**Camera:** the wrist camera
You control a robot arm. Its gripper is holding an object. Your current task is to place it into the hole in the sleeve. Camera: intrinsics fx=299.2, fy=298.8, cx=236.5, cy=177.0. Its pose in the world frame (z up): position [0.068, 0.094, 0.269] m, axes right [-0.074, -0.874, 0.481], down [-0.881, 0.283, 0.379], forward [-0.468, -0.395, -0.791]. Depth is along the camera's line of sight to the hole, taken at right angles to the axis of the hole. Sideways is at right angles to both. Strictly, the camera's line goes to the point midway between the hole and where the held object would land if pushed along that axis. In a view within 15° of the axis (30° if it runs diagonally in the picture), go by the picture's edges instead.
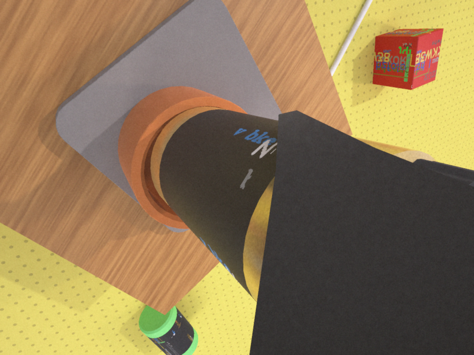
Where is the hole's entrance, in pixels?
(204, 168)
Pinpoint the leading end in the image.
(203, 161)
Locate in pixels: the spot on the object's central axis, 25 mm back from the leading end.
(228, 175)
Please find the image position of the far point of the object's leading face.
(233, 188)
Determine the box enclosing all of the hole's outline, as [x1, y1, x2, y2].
[145, 110, 253, 219]
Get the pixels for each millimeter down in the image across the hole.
1.9
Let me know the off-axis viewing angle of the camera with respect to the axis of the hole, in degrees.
32
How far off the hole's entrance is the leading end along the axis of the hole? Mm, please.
3 mm
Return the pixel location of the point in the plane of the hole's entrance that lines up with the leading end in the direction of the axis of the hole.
(201, 159)
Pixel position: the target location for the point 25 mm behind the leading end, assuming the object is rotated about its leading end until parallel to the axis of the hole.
(226, 180)
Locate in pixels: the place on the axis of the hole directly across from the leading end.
(206, 170)
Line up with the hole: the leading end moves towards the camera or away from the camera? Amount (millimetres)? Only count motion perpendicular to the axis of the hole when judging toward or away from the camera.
5 mm away
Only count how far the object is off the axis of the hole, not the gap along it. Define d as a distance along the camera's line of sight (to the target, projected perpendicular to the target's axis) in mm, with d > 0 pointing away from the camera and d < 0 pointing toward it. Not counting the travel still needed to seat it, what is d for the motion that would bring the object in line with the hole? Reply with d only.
5
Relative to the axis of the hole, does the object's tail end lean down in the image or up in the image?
Up
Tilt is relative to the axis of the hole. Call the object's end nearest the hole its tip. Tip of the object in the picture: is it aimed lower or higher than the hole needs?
lower
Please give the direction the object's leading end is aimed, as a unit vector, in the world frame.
[-0.09, 0.05, -1.00]
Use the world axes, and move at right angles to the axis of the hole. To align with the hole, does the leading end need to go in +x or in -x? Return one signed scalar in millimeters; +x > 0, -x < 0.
-5
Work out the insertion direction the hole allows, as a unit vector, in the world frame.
[0.00, 0.00, -1.00]
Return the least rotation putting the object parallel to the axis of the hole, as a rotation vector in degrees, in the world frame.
[-3, -5, 0]
